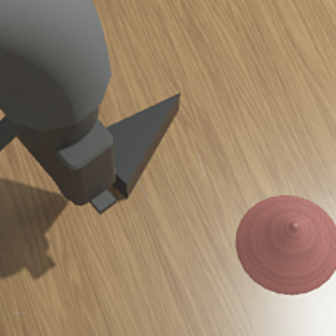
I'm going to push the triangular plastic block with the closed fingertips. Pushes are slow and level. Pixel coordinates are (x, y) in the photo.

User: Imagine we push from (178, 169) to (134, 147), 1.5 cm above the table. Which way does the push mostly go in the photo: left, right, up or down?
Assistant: left

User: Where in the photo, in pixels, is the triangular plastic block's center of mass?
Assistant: (129, 146)

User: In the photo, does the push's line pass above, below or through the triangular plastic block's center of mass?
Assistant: Through it

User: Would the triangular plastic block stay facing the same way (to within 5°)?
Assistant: Yes
